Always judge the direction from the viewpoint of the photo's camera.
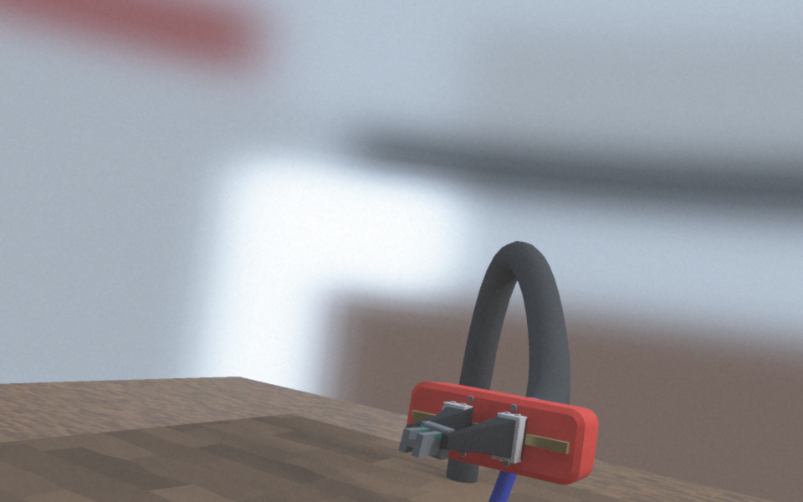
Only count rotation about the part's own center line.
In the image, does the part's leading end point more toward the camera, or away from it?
toward
